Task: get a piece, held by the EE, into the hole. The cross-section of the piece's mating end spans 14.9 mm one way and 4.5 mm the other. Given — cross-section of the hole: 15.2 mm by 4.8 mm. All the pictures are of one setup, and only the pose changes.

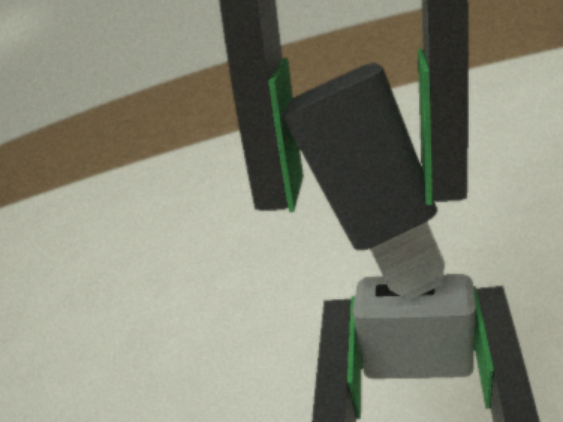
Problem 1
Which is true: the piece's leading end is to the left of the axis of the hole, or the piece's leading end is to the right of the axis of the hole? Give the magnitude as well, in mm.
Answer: 5 mm right

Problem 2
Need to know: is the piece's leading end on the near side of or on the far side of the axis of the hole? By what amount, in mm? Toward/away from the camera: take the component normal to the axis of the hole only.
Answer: 3 mm to the near side

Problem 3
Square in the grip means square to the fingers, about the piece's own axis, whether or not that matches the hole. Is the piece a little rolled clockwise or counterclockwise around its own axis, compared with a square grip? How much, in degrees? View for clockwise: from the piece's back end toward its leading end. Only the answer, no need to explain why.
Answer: 12° counterclockwise

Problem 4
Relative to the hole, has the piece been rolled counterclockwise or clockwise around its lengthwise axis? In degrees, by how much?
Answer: 17° counterclockwise

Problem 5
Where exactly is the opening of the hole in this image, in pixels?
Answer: (404, 289)

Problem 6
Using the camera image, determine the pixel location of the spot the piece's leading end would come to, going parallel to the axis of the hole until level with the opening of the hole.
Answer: (424, 295)

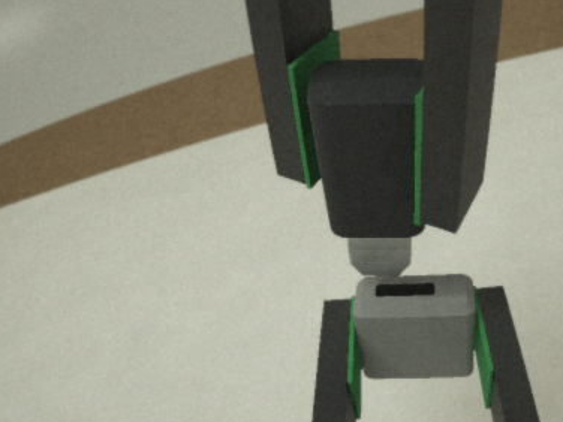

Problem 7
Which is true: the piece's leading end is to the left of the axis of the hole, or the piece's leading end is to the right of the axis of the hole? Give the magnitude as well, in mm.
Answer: 5 mm left

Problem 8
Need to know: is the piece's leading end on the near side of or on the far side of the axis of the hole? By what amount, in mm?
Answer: 2 mm to the far side

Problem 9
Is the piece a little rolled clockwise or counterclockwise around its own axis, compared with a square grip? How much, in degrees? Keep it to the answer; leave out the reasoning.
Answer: 25° counterclockwise

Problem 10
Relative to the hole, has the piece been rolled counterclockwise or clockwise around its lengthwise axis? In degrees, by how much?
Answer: 2° counterclockwise

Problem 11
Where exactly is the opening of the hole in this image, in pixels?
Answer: (404, 289)

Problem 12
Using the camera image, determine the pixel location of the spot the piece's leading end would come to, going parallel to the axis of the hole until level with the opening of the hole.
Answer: (383, 287)

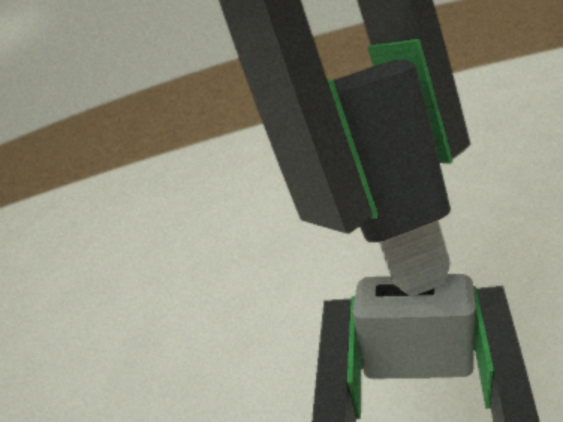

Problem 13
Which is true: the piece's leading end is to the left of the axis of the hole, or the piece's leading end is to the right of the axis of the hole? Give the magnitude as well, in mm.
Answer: 5 mm right

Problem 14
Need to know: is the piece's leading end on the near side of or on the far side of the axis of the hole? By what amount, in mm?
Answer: 1 mm to the near side

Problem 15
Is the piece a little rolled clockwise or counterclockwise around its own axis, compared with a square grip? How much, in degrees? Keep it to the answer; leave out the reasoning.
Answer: 32° clockwise

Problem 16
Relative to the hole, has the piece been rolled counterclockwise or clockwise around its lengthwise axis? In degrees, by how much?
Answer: 18° counterclockwise

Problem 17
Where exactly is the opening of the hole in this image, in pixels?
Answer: (404, 289)

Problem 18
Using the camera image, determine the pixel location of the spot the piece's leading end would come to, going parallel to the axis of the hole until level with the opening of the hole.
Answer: (426, 290)

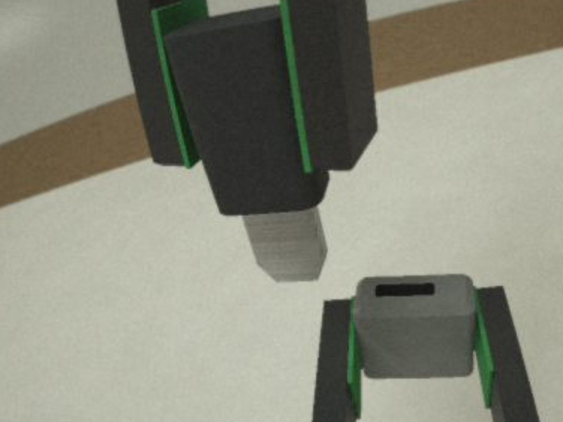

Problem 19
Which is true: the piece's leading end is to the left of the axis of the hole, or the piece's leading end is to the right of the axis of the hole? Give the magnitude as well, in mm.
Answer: 24 mm left

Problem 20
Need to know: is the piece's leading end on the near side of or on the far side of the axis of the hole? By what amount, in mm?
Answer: 13 mm to the near side

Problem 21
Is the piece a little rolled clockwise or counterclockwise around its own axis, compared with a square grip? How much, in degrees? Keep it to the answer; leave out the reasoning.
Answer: 10° counterclockwise

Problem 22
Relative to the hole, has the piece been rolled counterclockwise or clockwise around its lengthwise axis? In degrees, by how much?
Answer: 0°

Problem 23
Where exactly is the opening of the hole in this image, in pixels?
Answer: (404, 289)

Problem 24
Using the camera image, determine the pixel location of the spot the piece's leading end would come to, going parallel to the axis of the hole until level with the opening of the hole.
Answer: (313, 339)

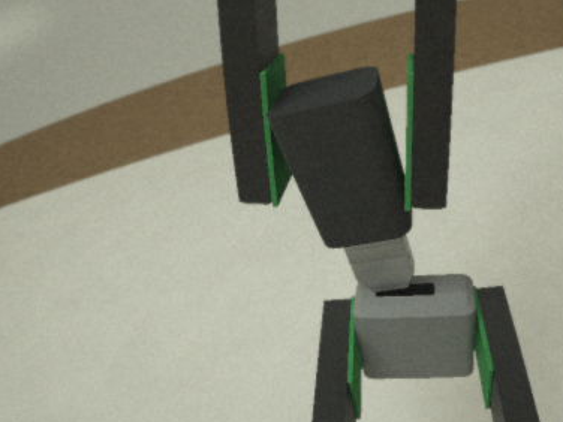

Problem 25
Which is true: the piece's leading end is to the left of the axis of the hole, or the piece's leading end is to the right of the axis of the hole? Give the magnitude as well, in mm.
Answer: 3 mm left

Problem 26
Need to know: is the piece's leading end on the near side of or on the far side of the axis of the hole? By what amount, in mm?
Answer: 1 mm to the far side

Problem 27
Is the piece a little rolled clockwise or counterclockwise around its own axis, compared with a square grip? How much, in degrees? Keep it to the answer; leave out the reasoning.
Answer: 0°

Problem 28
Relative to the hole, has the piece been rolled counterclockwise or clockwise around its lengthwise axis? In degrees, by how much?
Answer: 0°

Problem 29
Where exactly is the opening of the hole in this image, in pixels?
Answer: (404, 289)

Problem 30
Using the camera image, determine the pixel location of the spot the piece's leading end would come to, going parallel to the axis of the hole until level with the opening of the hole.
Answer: (391, 289)

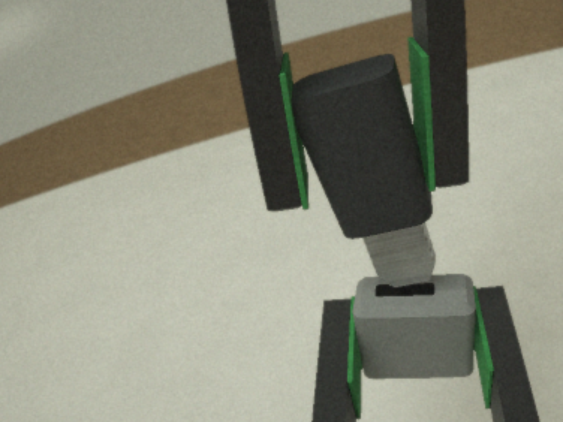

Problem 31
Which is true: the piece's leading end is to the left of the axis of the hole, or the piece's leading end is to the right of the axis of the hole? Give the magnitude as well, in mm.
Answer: 2 mm right

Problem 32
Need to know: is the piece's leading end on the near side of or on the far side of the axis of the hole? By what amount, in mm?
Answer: 0 mm

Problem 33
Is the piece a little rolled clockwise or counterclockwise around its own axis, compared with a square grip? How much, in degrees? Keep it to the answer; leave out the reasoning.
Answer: 11° clockwise

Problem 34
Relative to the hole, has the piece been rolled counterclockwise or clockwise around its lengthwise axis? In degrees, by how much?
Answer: 1° counterclockwise

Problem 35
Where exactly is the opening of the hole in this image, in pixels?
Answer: (404, 289)

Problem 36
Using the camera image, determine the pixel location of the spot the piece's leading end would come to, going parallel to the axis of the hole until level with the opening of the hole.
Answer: (412, 289)

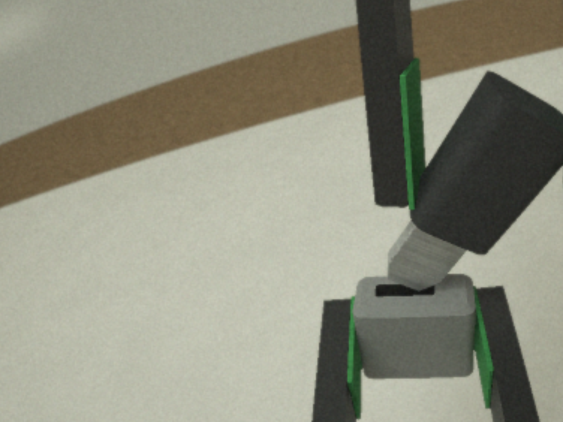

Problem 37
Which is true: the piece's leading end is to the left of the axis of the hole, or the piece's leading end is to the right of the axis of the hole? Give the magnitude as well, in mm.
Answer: 0 mm

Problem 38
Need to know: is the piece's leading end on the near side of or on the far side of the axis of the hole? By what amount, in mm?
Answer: 0 mm

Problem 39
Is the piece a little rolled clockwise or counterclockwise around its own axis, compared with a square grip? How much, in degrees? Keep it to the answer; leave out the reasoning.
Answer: 16° counterclockwise

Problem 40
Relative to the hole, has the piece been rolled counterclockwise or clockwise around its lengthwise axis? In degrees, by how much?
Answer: 5° counterclockwise

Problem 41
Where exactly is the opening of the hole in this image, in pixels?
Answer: (404, 289)

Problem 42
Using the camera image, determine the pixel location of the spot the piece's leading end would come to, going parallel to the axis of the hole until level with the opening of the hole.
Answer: (404, 289)

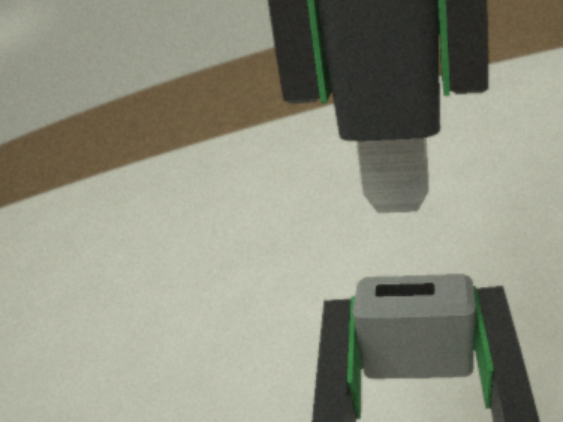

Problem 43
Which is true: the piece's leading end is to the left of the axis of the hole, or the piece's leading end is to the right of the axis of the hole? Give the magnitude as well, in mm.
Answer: 0 mm

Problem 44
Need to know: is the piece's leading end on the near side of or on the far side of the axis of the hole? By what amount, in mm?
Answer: 0 mm

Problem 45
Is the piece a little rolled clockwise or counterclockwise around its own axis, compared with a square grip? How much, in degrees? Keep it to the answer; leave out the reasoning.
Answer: 0°

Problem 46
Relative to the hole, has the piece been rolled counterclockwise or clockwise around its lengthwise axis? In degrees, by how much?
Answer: 0°

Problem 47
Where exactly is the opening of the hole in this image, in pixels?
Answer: (404, 289)

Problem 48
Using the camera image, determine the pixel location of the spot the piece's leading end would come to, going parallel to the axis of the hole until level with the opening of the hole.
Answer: (404, 289)
